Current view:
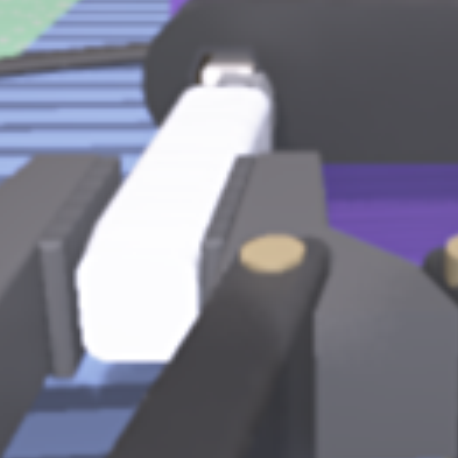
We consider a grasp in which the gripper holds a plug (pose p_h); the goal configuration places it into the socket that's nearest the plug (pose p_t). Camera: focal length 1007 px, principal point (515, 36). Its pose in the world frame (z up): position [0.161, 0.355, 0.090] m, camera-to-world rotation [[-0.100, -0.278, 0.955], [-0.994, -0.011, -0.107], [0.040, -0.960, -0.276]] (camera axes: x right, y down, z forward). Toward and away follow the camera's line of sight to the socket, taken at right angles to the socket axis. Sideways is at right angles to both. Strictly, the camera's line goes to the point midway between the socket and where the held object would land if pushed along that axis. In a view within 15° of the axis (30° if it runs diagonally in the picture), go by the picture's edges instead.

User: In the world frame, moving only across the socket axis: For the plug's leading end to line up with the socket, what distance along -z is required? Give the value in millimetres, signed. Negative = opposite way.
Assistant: -0.2
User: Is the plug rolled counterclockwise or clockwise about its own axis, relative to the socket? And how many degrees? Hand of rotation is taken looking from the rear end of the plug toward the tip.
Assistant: 0 degrees
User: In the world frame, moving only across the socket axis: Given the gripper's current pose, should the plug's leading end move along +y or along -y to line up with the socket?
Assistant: +y
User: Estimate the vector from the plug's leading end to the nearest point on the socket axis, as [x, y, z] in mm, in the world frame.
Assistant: [0.0, 3.3, 0.2]
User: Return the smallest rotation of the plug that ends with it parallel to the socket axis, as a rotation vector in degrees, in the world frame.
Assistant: [0, 0, 1]
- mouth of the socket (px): (227, 80)
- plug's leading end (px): (243, 97)
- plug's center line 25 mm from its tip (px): (205, 173)
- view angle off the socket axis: 21 degrees
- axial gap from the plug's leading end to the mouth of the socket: 6.7 mm
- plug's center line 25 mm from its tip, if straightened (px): (207, 173)
